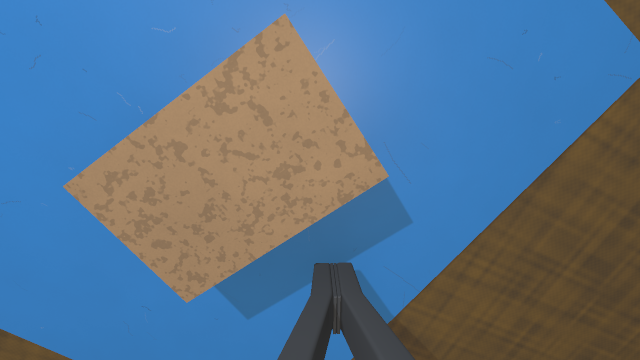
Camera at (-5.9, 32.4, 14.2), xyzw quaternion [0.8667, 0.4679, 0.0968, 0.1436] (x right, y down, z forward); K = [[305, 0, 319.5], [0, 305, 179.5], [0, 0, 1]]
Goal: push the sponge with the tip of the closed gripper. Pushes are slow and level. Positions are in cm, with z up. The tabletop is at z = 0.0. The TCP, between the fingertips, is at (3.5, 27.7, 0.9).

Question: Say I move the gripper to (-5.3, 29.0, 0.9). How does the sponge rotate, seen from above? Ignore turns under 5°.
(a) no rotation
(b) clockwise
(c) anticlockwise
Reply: c

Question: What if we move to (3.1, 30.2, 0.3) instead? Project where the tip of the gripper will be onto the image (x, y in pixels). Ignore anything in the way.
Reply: (368, 244)
